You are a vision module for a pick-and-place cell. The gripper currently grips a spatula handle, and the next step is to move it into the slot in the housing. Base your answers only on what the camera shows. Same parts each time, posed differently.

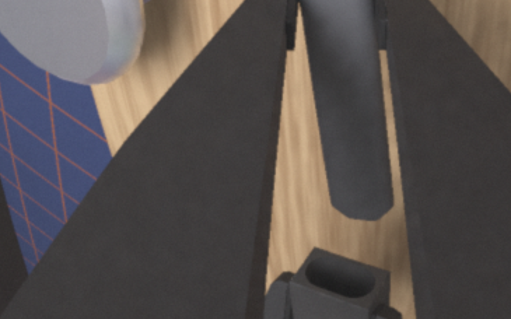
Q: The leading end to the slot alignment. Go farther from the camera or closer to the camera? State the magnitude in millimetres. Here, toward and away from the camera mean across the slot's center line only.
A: farther, 0.2 mm
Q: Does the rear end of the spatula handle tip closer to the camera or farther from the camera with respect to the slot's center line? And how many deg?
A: farther, 5.1 degrees
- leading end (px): [363, 214]

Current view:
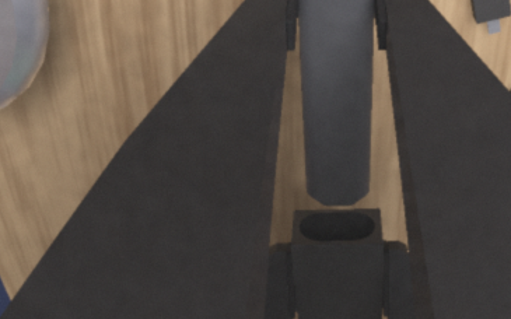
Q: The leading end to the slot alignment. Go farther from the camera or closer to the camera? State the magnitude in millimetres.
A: closer, 0.2 mm
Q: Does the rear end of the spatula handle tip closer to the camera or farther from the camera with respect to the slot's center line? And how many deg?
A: closer, 7.0 degrees
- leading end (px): [338, 199]

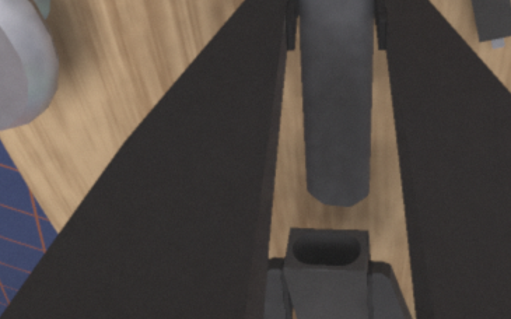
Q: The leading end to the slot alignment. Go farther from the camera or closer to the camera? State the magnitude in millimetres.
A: farther, 3.1 mm
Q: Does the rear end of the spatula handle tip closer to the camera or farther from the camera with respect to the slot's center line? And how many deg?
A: farther, 6.0 degrees
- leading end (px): [338, 199]

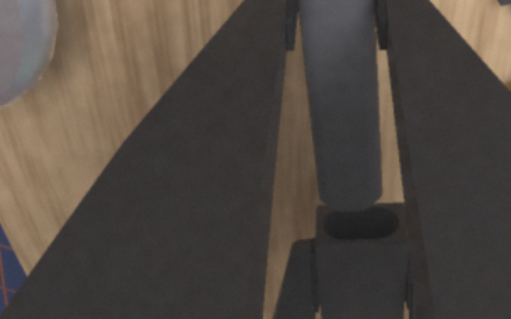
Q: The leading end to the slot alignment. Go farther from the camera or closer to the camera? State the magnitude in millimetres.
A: farther, 0.2 mm
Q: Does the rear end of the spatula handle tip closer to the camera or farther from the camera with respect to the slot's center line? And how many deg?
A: farther, 1.4 degrees
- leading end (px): [351, 205]

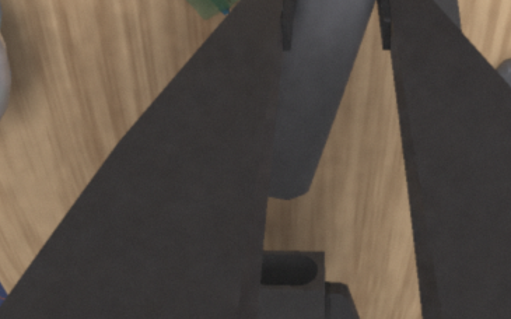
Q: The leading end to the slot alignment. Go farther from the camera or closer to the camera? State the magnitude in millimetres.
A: closer, 1.8 mm
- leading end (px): [275, 191]

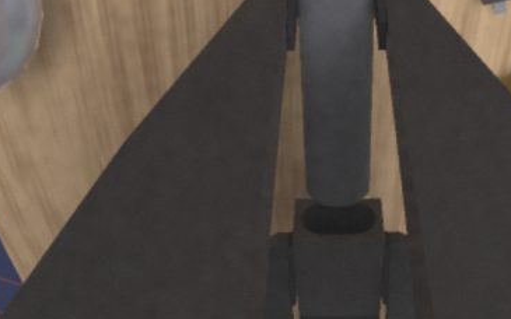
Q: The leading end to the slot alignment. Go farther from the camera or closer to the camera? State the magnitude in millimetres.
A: 0.0 mm
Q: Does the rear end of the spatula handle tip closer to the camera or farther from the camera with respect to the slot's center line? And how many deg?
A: 0.0 degrees
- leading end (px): [338, 199]

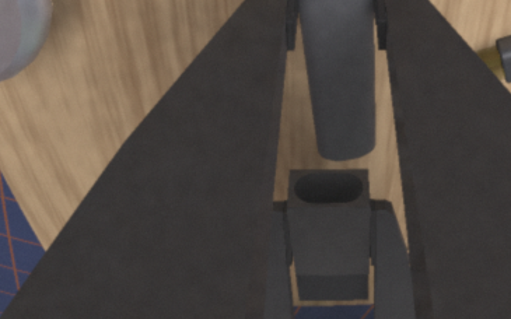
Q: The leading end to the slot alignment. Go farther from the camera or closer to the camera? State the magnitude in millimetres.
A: closer, 1.2 mm
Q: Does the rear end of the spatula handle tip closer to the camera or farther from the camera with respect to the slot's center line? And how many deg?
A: closer, 11.3 degrees
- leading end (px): [347, 153]

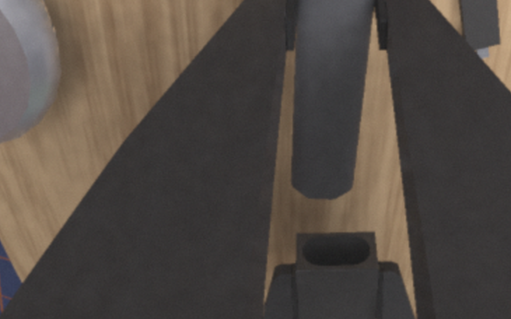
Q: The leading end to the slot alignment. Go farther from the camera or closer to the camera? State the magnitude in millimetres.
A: farther, 3.7 mm
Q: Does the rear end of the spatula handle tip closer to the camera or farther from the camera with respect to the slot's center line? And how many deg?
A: closer, 2.8 degrees
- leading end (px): [321, 192]
